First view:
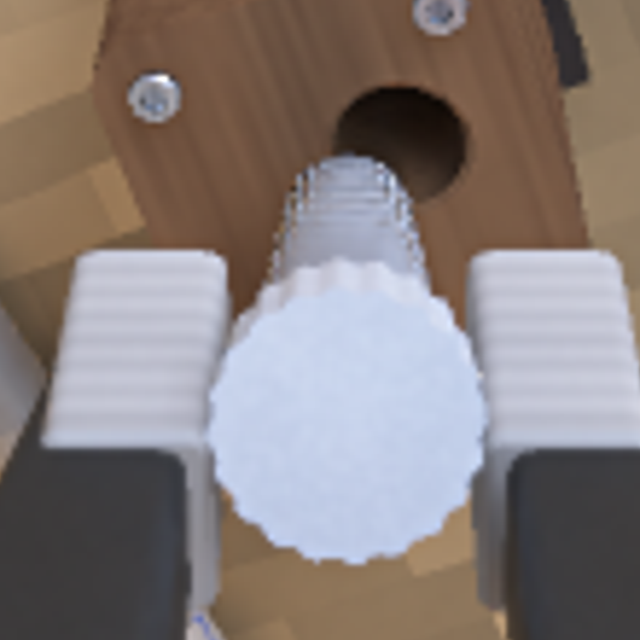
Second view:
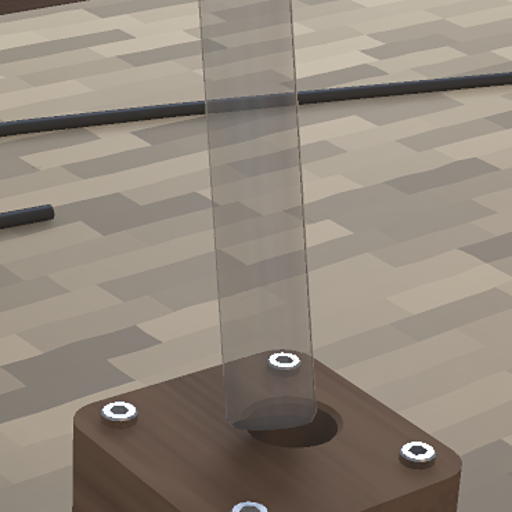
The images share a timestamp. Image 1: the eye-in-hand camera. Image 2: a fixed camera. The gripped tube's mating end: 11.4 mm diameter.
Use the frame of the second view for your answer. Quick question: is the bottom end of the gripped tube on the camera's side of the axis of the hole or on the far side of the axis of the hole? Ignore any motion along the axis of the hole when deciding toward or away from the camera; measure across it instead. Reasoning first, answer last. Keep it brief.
The second view: tip at (271, 422), hole at (292, 421)
The first view: tip at (348, 218), hole at (399, 150)
Let g be the gap along the axis, d the offset away from the second view's camera, and s the offset to the right in the second view
s ≈ -2.5 mm
In the second view it looks -0.3 mm out along the axis: 0.87 g + 0.5 d = -0.3
In the first view it looks 5.8 mm out along the axis: 0.44 g - 0.83 d + 0.34 s = 5.8
Solving: g = 3.3 mm, d = -6.3 mm
Answer: camera's side
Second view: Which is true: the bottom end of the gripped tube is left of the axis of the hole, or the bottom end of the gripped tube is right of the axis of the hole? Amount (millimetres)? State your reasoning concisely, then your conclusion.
Tip at (271, 422), hole at (292, 421)
Gap along the axis ≈ 3.3 mm
Pushed straight in, it lands at (270, 445)
Its miss has a component of 20.0 px left
Scale that way ≈ 7.86 px/mm
Offset = 20.0 / 7.86 = 2.5 mm
Answer: 2.5 mm left
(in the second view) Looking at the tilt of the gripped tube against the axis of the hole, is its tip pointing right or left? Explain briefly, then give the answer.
Tip at (271, 422)
30 mm back along its center line: (256, 185)
If it were straight, that would be at (285, 204)
The difference has a component of 30.6 px left
At about 8.28 px/mm, that's 30.6 / 8.28 = 3.7 mm
Its back end leans asin(3.7 / 30) = 7° that way, so its tip points right
Answer: right
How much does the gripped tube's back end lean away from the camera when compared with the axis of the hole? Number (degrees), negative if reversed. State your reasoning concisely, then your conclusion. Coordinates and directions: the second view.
If it were straight, the gripped tube would be seen about 60° from end-on
It's seen about 80° from end-on
Its back end leans 80 - 60 = 20° away from the camera, so its tip points towards the camera
Answer: 20
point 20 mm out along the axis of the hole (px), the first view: (403, 260)
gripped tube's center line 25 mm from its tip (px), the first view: (347, 255)
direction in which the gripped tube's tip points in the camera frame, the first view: [0.00, -0.10, 1.00]
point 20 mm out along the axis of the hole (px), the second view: (301, 283)
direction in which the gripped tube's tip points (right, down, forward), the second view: [0.05, 0.99, 0.11]
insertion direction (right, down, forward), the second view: [-0.10, 0.90, 0.43]
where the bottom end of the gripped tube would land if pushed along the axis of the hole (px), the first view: (348, 201)
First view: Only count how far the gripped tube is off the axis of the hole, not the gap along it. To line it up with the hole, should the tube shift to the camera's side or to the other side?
the camera's side
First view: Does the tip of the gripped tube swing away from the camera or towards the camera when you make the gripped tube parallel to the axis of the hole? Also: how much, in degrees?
21 degrees towards
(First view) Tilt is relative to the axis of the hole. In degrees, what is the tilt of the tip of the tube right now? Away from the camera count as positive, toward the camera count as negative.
+21°
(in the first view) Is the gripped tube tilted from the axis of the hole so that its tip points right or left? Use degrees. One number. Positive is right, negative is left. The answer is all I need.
0
